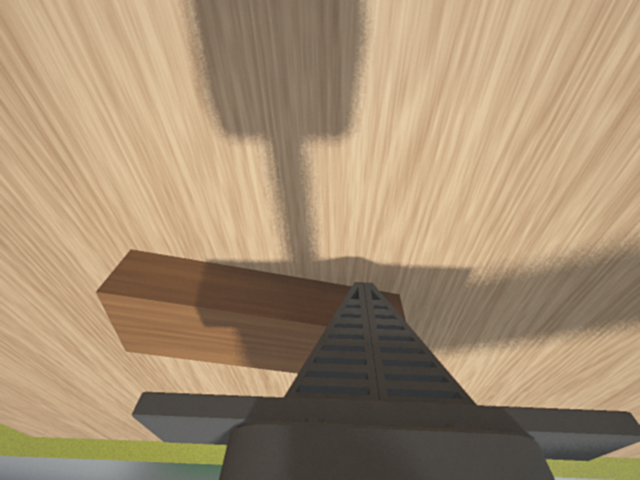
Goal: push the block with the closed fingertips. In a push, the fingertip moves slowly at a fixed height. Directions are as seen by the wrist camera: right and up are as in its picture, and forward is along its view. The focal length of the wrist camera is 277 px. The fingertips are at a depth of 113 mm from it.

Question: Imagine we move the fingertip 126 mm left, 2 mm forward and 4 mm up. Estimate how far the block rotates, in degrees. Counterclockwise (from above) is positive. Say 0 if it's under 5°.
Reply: 0
